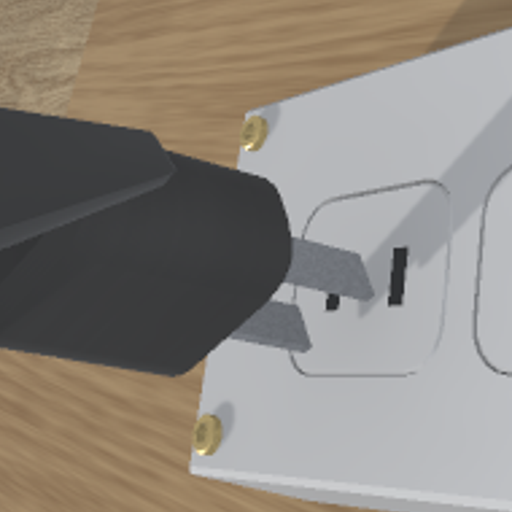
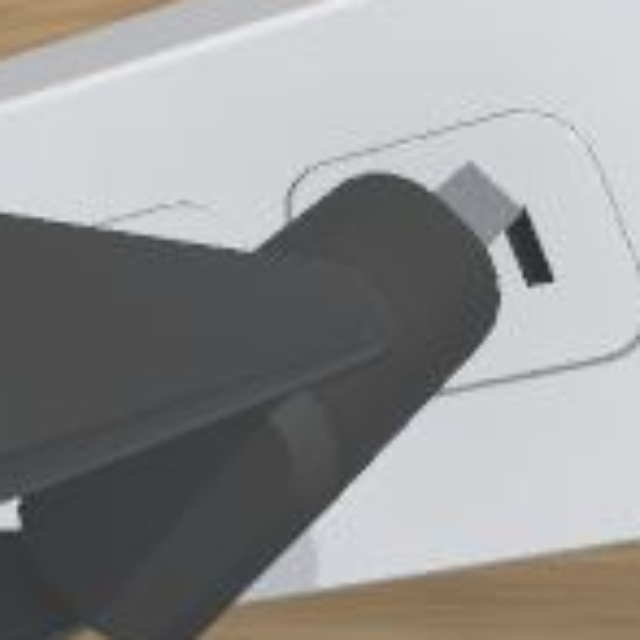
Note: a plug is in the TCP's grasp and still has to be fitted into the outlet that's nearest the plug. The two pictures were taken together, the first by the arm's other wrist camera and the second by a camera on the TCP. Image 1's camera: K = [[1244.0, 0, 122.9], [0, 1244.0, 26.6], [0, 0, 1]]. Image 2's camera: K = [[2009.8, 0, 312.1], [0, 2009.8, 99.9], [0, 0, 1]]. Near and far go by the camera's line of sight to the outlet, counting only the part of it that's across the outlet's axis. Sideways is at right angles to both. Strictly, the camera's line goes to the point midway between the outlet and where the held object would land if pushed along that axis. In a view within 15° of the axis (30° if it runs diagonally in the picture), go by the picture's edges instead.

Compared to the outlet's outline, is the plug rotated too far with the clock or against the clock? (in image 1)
against

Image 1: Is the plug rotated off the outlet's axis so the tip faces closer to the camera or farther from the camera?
Farther

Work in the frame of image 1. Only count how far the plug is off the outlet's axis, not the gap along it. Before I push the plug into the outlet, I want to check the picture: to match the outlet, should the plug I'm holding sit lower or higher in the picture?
higher

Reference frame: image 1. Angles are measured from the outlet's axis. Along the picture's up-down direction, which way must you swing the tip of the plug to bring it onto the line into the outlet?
Downward

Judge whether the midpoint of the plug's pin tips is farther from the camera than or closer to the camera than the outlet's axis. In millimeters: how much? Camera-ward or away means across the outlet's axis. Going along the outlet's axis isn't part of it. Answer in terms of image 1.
0.5 mm farther
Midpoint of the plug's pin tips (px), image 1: [334, 304]
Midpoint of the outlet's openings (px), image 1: [365, 279]
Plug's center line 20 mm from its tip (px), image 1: [213, 277]
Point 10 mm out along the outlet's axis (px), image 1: [305, 260]
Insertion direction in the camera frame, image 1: [0.85, 0.33, 0.40]
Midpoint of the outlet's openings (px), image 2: [462, 262]
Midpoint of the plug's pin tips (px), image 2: [450, 234]
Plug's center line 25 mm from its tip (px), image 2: [322, 352]
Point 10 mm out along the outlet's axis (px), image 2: [428, 312]
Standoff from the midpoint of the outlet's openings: 3.4 mm
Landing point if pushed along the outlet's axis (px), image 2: [462, 218]
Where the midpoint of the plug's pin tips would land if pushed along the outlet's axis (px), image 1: [354, 310]

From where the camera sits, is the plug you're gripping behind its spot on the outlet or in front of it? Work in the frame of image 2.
In front
